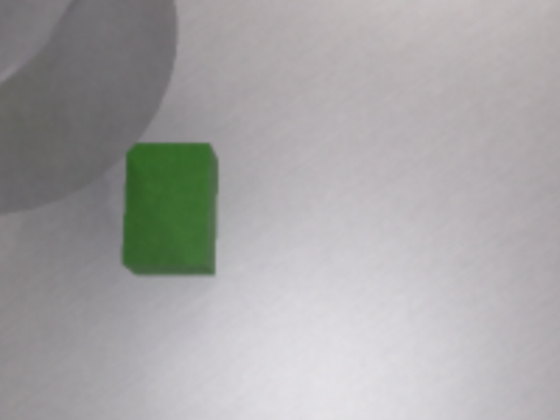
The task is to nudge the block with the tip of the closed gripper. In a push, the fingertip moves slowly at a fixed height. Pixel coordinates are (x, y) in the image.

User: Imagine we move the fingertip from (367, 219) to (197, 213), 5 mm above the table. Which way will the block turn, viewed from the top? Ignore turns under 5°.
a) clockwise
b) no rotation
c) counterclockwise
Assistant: b
